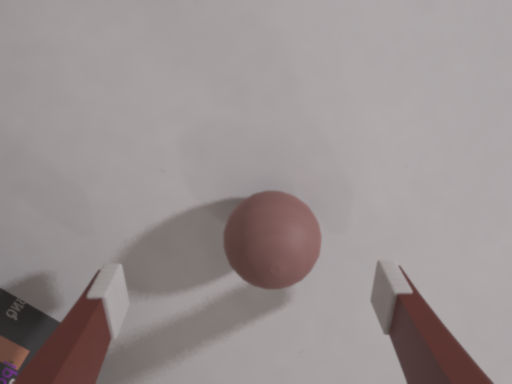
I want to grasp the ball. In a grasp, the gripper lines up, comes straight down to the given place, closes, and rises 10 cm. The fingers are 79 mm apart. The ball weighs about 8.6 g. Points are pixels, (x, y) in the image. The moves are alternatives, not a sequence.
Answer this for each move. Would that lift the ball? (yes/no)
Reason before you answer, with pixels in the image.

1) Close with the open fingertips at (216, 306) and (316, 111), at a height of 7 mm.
Way in: clear.
The fingers overlap it by 23 mm from their tips.
Width at the pads: 29 mm
Once gripped, the pads press on it head-on.
Weight: about 8.6 g
Center of mass: (272, 239), 4 mm horizontally from the middle of where it's gripped
The pads can hold that.
Answer: yes

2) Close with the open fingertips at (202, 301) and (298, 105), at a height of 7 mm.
Way in: clear.
The fingers overlap it by 23 mm from their tips.
Width at the pads: 29 mm
Once gripped, the pads press on it about 5° from head-on.
Weight: about 8.6 g
Center of mass: (272, 239), 9 mm horizontally from the middle of where it's gripped
The pads can hold that.
Answer: yes

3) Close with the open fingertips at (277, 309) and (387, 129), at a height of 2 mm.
Way in: clear.
The fingers overlap it by 21 mm from their tips.
They only catch its edge, so the first finger pushes it aside.
Answer: no

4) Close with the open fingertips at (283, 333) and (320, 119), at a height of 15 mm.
Way in: clear.
The fingers overlap it by 15 mm from their tips.
Width at the pads: 29 mm
Once gripped, the pads press on it head-on.
Weight: about 8.6 g
Center of mass: (272, 239), 8 mm horizontally from the middle of where it's gripped
The pads can hold that.
Answer: yes
